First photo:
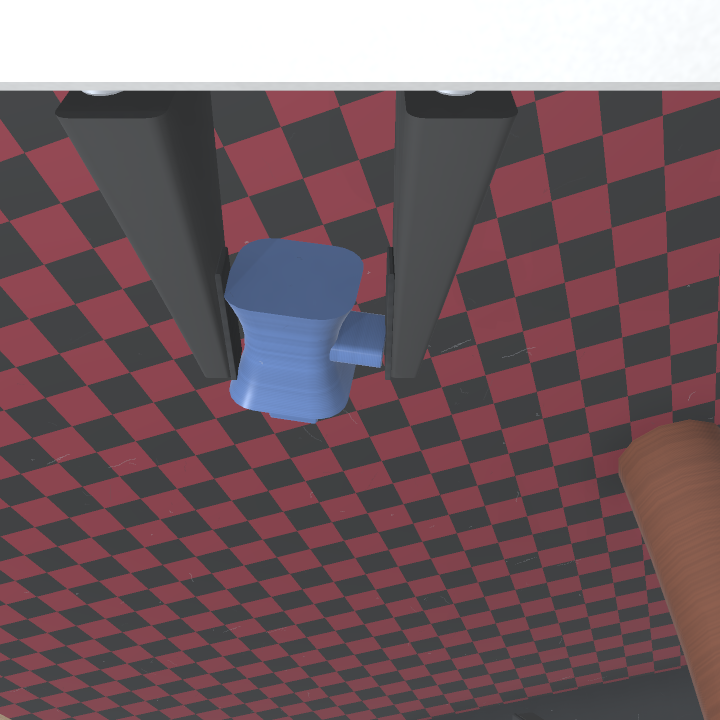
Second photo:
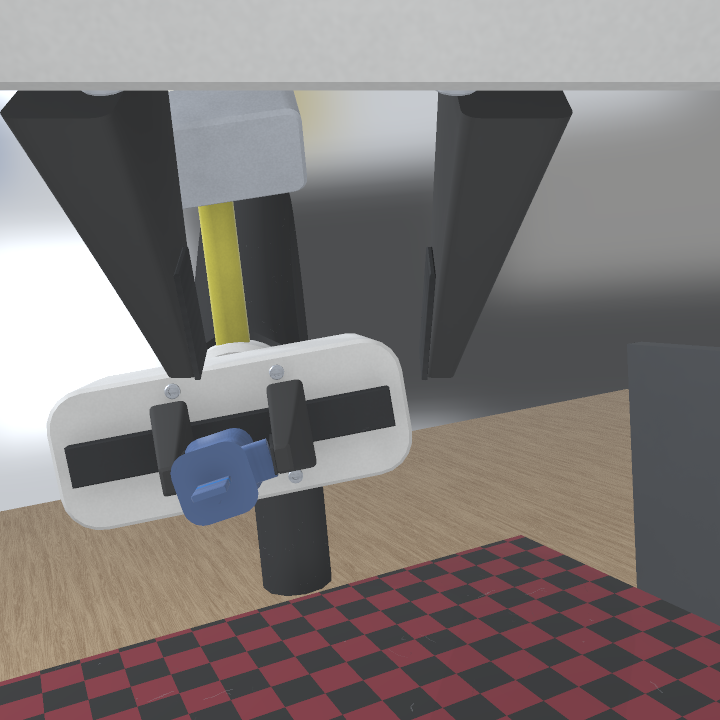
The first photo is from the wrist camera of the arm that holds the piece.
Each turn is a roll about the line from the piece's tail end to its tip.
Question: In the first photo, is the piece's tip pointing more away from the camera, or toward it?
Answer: Away
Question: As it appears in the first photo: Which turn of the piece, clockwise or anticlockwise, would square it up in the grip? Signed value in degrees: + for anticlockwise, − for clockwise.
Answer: 8
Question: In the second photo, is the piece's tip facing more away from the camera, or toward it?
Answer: Toward
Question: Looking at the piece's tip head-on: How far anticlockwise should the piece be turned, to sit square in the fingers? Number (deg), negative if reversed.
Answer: -8
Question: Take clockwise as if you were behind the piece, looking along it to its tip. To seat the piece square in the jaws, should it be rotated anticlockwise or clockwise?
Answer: Anticlockwise
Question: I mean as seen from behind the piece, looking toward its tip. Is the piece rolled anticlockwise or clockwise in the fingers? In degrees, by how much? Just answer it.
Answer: 8° clockwise
